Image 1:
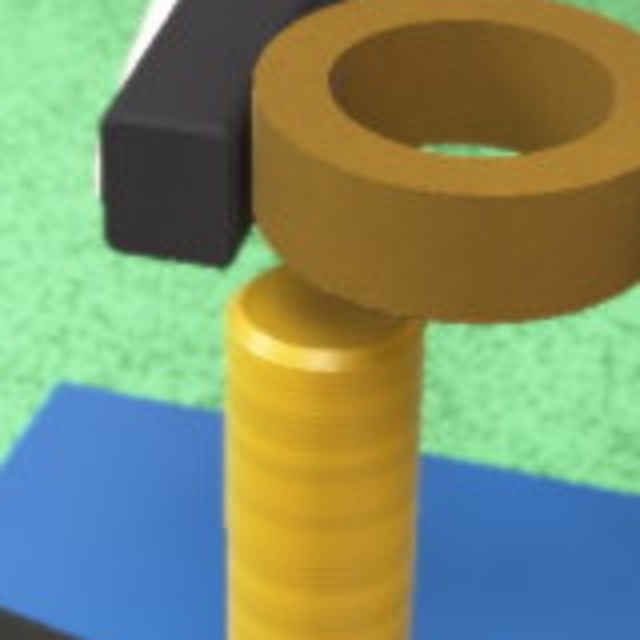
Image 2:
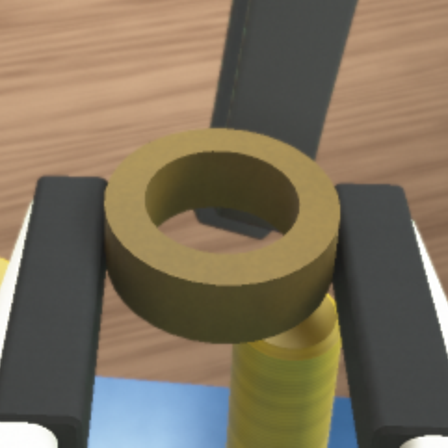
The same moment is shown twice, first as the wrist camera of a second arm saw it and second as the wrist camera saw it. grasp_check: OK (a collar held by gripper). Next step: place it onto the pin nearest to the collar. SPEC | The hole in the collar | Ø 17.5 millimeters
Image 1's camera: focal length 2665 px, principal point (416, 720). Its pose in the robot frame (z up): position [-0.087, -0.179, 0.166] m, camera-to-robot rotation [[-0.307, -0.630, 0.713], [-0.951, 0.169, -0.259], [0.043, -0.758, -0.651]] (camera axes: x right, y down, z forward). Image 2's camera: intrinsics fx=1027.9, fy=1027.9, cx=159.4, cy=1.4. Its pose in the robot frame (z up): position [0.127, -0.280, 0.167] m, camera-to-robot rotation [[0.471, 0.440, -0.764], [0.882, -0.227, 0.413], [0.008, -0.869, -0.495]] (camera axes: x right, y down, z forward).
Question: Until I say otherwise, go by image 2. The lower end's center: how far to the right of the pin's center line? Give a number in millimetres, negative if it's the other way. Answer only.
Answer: -8.7
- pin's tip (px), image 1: (327, 303)
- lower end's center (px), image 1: (464, 213)
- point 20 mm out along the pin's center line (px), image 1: (334, 18)
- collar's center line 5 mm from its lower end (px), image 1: (469, 142)
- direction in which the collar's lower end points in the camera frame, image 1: [-0.04, 0.76, 0.65]
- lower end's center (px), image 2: (218, 257)
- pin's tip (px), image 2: (289, 311)
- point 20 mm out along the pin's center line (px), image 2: (301, 182)
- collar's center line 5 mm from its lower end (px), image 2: (220, 224)
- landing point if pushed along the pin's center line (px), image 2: (216, 307)
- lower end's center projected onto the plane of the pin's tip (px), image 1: (457, 325)
